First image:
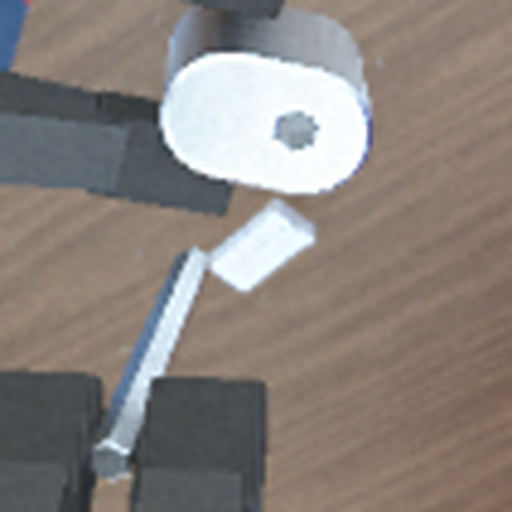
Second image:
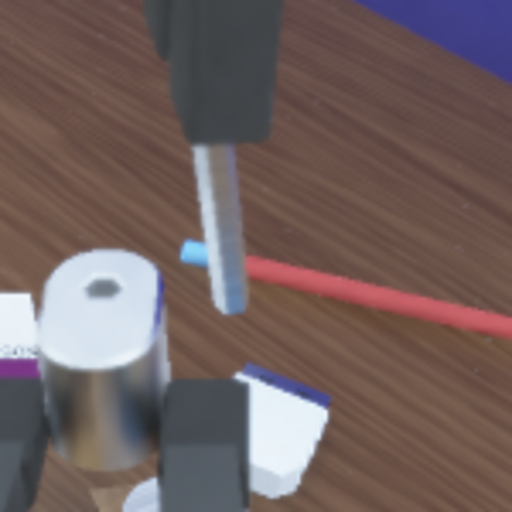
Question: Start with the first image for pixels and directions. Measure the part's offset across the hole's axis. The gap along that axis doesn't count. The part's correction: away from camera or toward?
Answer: Toward the camera.
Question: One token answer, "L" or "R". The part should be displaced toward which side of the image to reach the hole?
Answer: R
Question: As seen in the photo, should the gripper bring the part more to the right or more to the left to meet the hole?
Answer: It should bring it more to the right.
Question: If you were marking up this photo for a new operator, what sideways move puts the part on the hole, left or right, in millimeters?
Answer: Right, 10.2 mm
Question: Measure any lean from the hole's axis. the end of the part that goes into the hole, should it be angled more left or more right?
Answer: left
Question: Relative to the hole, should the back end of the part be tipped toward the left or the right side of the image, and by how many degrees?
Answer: Toward the right side, 8 degrees
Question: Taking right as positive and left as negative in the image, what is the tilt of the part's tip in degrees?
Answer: 8°
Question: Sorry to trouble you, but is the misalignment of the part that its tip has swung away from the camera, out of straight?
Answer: Yes
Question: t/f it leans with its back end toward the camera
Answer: true
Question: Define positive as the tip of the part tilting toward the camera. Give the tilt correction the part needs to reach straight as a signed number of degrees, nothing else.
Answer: 6
